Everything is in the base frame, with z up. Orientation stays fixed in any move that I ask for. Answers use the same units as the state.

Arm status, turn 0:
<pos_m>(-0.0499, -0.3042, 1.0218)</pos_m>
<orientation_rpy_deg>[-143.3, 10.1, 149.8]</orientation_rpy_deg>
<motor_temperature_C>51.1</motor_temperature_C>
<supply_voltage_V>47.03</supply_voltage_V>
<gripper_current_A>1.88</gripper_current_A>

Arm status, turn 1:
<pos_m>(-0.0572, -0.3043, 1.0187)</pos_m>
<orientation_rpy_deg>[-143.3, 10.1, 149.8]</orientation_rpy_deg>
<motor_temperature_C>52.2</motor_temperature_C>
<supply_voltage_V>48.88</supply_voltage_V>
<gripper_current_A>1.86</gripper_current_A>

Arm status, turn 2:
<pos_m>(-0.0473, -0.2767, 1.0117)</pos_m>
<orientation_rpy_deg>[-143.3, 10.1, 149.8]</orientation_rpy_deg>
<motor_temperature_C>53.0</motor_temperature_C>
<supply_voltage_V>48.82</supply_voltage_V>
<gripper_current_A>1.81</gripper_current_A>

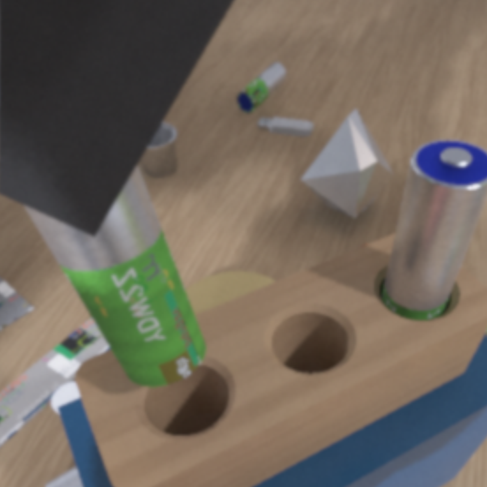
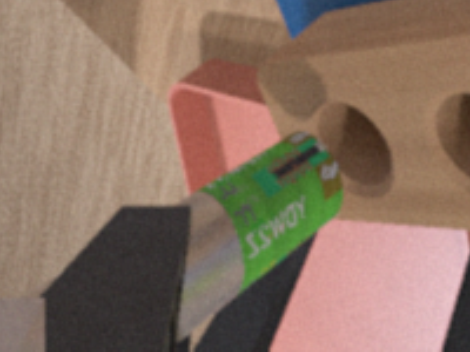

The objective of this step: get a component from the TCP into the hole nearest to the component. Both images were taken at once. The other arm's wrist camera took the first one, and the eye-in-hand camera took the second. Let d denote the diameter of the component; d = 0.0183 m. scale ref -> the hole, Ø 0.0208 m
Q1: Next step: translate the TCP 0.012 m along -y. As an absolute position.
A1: (-0.0473, -0.2887, 1.0117)
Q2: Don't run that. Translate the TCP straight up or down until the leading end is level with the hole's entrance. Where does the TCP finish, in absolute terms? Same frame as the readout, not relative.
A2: (-0.0473, -0.2767, 0.9990)
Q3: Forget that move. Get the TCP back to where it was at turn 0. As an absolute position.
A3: (-0.0499, -0.3042, 1.0218)
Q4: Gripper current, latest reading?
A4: 1.81 A
